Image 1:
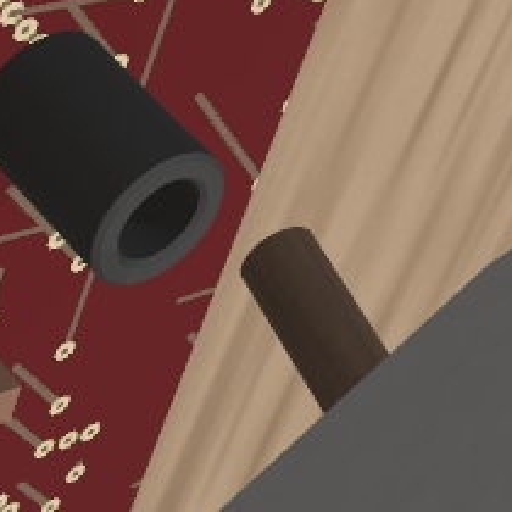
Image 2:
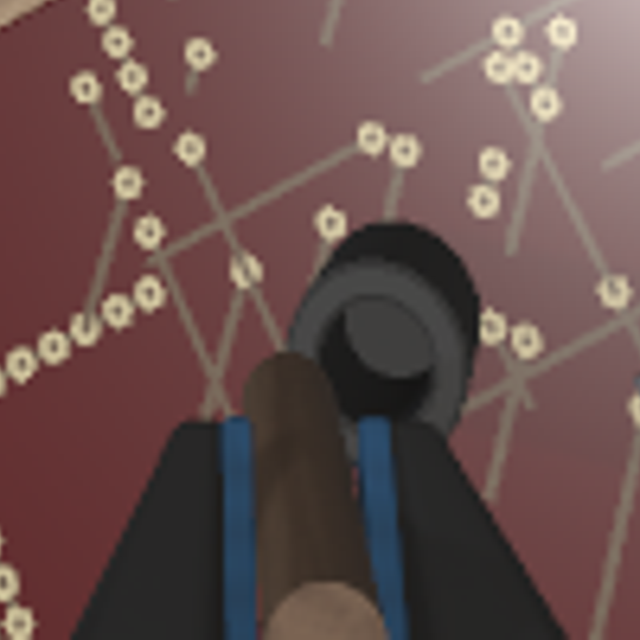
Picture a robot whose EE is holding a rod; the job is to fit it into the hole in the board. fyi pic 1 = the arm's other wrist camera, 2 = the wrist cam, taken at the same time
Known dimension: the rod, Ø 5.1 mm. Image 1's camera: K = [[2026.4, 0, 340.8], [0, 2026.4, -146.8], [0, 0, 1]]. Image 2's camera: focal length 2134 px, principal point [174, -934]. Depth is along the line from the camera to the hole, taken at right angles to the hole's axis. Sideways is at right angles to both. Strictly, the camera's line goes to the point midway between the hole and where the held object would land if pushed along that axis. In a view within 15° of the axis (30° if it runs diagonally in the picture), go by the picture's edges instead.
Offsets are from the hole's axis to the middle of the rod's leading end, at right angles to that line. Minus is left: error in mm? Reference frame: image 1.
3.7 mm
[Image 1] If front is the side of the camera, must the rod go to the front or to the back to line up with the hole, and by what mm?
To the back, 1.3 mm.
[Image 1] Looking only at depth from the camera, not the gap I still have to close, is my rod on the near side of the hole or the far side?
It's on the near side.
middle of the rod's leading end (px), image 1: [277, 255]
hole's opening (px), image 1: [162, 223]
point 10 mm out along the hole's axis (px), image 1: [259, 324]
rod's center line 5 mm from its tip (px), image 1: [315, 317]
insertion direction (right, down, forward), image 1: [-0.64, -0.52, 0.57]
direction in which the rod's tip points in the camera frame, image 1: [-0.48, -0.63, 0.61]
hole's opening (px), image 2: [375, 365]
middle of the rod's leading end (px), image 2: [288, 405]
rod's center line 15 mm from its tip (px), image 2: [305, 512]
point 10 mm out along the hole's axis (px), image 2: [357, 409]
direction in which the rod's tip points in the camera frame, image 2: [0.00, 0.27, 0.96]
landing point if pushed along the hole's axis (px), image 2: [308, 369]
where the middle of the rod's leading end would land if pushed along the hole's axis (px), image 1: [196, 174]
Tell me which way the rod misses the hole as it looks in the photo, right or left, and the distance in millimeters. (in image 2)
Left, 3.9 millimeters
